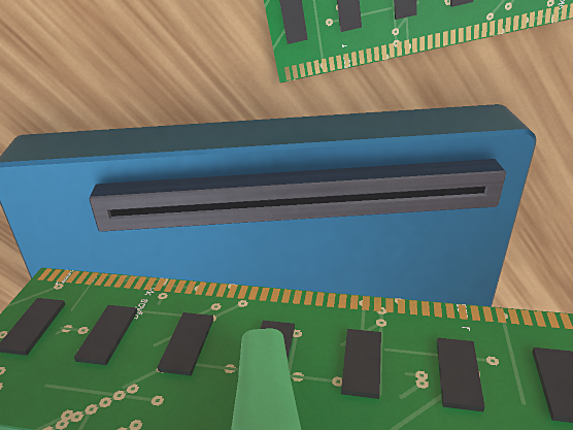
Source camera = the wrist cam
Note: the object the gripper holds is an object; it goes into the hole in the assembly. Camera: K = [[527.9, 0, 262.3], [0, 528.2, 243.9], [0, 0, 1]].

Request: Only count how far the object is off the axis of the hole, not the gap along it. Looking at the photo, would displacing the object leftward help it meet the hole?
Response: No
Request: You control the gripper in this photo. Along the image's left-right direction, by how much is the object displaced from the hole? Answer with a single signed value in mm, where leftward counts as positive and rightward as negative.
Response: +5.1 mm
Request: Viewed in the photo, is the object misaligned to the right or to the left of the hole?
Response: Left
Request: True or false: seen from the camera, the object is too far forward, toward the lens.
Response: True
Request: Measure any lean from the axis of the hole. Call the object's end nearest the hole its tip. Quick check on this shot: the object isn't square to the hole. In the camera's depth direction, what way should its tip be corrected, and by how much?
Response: Toward the camera, 3°
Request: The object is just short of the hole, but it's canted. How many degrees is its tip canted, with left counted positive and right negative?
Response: -13°
